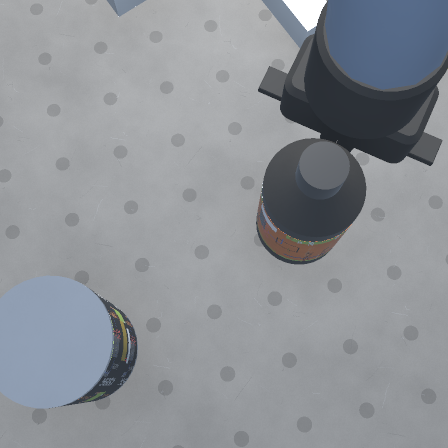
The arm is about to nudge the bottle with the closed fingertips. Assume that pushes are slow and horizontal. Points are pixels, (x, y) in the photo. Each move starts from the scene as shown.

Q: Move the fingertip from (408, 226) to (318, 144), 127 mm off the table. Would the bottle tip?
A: Yes

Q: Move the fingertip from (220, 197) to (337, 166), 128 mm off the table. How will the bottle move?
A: It starts to tip over.
